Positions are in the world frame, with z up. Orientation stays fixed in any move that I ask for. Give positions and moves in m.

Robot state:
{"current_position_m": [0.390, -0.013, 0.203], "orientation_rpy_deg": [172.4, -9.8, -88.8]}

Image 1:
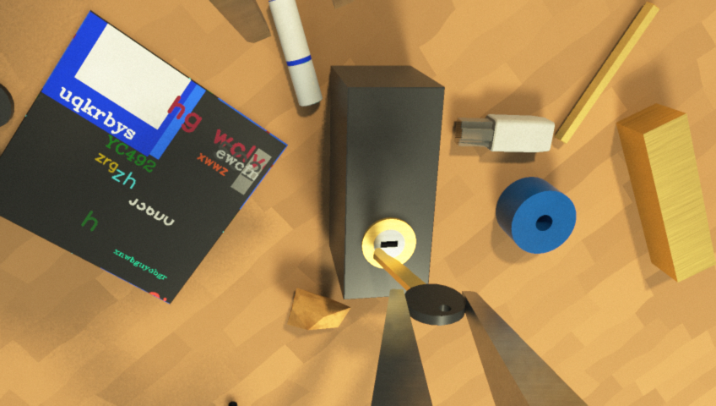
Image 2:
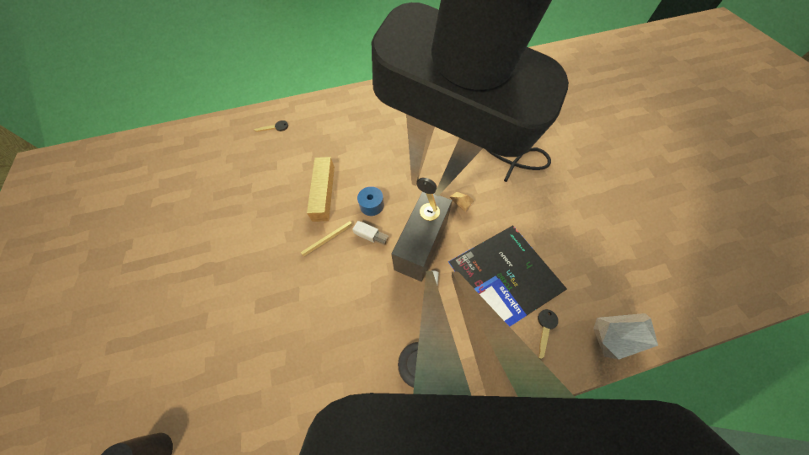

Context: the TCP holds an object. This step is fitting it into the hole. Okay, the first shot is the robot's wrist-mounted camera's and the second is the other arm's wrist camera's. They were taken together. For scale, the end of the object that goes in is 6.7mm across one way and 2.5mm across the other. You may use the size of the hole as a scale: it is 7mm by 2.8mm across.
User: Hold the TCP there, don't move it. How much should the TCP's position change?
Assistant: [0.000, 0.000, 0.000]
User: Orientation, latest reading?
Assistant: [172.4, -9.8, -88.8]
